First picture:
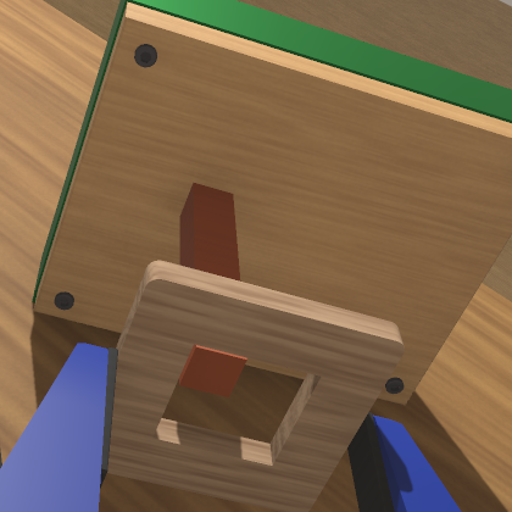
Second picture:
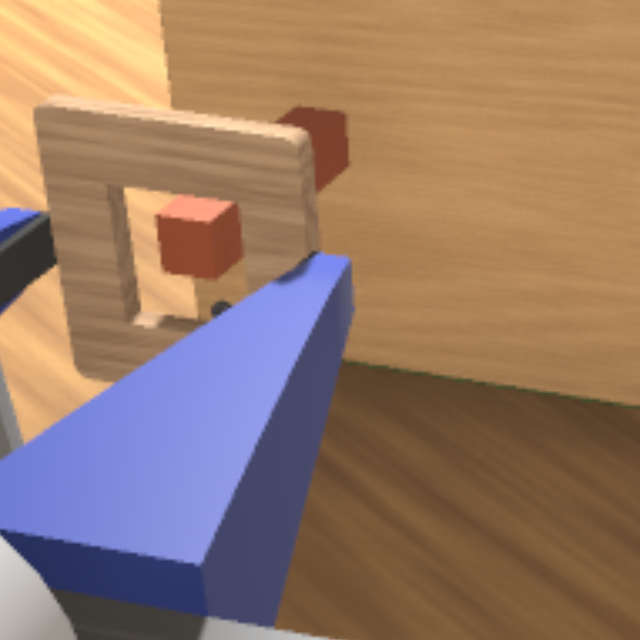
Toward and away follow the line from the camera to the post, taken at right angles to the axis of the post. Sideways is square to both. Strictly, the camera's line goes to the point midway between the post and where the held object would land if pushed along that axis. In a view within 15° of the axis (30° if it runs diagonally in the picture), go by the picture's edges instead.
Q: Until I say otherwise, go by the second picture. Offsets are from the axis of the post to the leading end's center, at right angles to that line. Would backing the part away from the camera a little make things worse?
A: No
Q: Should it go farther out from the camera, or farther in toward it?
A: Farther out from the camera, 2.8 mm.
